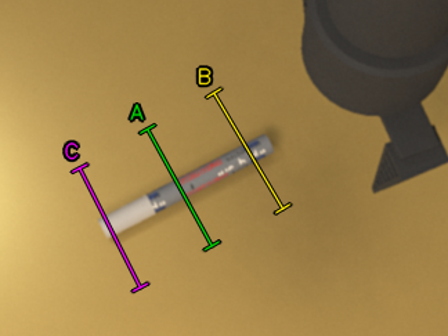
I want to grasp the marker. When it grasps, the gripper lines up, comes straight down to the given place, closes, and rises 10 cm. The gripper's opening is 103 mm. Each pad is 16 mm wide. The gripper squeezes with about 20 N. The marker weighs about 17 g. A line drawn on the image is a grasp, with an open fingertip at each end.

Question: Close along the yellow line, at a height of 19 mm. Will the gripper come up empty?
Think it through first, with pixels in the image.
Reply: Open fingertips: [213, 93] and [282, 208]
Way in: clear.
Between the pads: nothing. They close 3 mm short of it.
Answer: Yes
